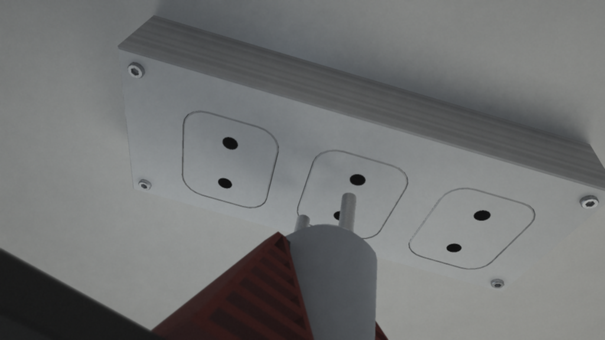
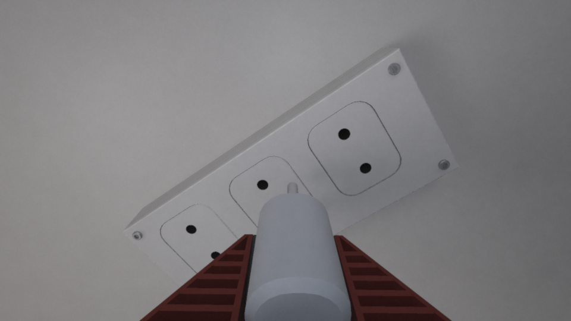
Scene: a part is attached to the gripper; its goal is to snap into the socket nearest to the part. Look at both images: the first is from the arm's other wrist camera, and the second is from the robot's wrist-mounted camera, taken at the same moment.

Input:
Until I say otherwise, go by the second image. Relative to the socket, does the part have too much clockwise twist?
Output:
Yes.

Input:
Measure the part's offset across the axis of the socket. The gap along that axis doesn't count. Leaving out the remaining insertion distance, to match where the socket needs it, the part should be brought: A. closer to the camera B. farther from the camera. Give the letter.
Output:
B

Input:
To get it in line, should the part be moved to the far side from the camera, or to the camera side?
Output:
To the far side from the camera, 2.3 mm.

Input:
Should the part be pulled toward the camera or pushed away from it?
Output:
pushed

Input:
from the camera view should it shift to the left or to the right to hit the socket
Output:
to the left

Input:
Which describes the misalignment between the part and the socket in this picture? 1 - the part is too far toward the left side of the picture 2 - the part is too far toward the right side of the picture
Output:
2
